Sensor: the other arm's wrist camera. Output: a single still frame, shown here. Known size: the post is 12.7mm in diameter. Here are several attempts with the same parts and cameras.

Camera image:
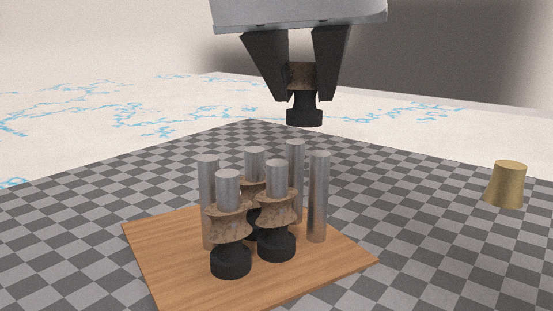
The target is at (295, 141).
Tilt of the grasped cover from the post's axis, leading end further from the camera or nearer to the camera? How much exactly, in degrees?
6 degrees nearer
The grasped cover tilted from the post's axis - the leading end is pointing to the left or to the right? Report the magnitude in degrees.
0 degrees
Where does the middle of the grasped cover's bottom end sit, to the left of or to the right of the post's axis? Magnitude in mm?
5.1 mm right
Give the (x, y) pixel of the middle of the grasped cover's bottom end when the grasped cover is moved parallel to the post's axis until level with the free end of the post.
(303, 142)

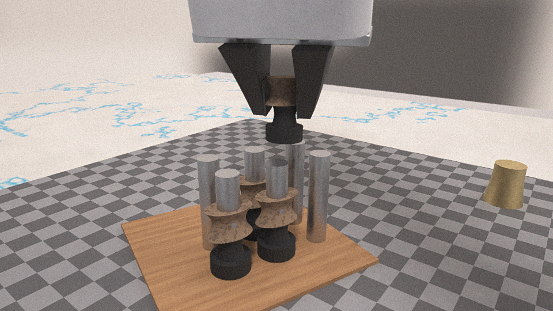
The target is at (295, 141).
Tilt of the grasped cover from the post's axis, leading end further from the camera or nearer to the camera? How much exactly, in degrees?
4 degrees nearer
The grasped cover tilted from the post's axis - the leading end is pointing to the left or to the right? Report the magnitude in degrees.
1 degree left
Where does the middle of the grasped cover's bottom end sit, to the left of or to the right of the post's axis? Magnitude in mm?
7.3 mm left
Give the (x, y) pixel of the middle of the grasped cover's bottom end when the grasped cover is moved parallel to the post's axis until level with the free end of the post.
(283, 145)

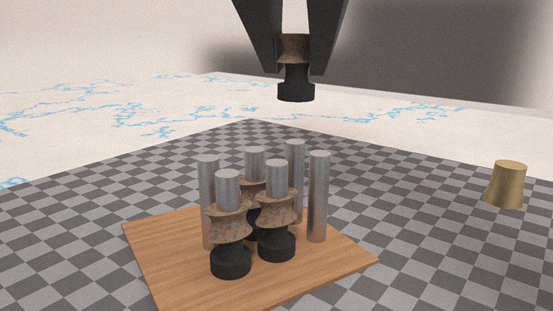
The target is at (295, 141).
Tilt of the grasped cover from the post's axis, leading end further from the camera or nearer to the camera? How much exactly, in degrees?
1 degree nearer
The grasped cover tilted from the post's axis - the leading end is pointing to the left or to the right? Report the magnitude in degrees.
0 degrees
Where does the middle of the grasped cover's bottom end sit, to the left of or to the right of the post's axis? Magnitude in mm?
0.4 mm left
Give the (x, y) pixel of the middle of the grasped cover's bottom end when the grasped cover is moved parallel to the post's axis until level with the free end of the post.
(294, 142)

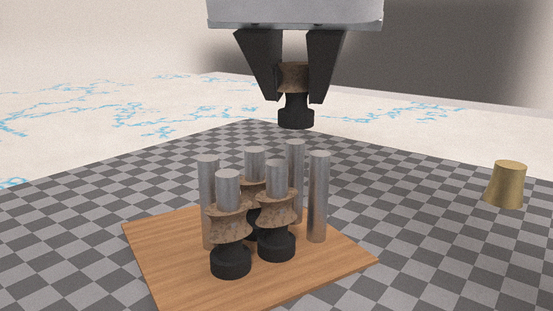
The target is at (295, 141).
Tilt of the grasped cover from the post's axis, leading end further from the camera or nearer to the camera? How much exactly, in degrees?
0 degrees
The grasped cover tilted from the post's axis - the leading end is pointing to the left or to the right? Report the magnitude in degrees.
0 degrees
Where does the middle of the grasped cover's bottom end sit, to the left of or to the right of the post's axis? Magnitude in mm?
0.0 mm
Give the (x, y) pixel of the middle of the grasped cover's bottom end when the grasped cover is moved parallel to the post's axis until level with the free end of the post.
(295, 141)

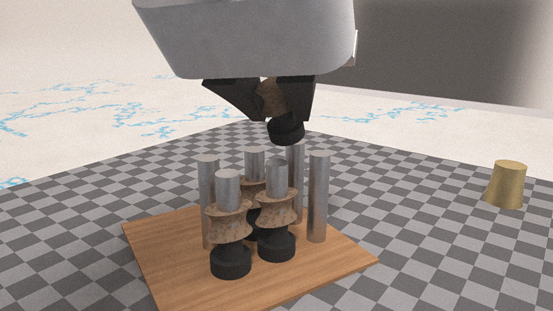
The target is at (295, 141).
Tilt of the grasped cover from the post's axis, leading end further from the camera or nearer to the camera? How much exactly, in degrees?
22 degrees further
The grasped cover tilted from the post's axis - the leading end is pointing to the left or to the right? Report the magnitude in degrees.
10 degrees right
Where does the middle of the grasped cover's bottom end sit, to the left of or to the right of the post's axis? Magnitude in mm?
5.3 mm left
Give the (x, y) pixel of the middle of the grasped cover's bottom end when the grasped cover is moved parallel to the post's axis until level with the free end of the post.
(287, 142)

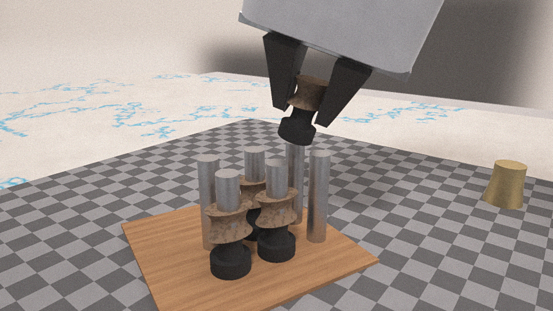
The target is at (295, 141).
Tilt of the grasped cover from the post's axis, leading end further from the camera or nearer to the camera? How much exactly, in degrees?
4 degrees further
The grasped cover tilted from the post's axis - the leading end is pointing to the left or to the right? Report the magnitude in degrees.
17 degrees left
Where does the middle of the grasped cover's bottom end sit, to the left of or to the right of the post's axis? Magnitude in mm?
0.6 mm left
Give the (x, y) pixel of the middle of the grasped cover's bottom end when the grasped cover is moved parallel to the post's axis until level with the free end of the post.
(294, 142)

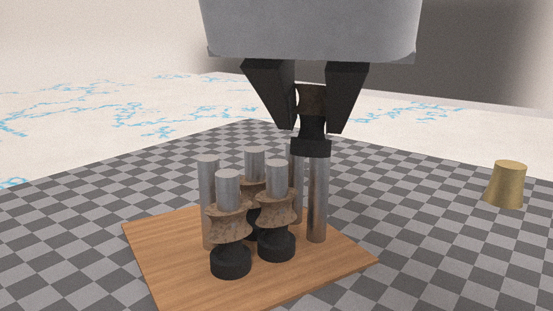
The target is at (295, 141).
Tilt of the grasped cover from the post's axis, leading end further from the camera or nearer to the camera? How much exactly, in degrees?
13 degrees nearer
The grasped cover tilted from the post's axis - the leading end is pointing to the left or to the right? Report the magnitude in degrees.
2 degrees left
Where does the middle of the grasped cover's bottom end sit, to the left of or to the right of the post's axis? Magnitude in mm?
9.1 mm right
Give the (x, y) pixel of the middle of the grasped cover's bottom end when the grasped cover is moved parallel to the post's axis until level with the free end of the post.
(309, 159)

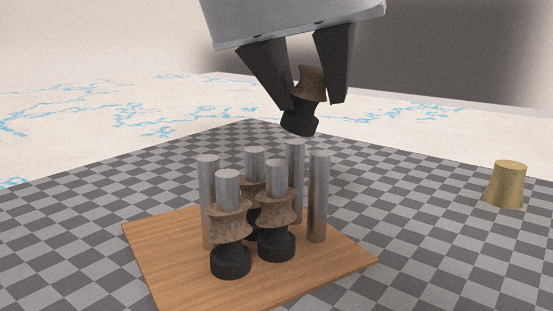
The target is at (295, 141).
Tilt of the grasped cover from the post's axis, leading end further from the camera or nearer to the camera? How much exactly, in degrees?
5 degrees further
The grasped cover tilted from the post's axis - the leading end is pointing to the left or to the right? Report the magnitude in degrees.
17 degrees left
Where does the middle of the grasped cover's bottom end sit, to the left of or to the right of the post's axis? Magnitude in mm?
0.9 mm right
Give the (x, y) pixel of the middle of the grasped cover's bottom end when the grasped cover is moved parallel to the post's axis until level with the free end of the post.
(296, 142)
